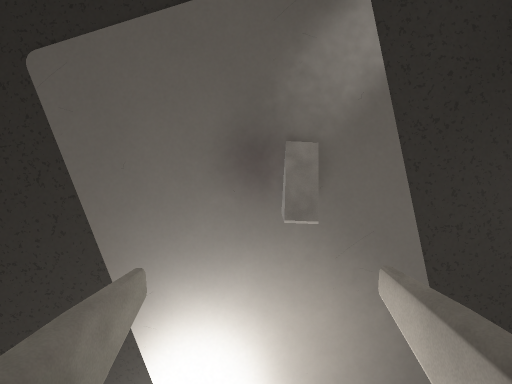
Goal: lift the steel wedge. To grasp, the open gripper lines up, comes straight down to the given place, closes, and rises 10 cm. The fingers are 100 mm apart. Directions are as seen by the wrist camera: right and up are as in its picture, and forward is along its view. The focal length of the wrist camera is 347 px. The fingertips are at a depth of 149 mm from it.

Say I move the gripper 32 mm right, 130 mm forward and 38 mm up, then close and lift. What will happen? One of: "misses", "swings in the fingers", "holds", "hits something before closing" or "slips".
holds

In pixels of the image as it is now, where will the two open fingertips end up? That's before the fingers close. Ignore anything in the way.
(237, 193) and (361, 191)
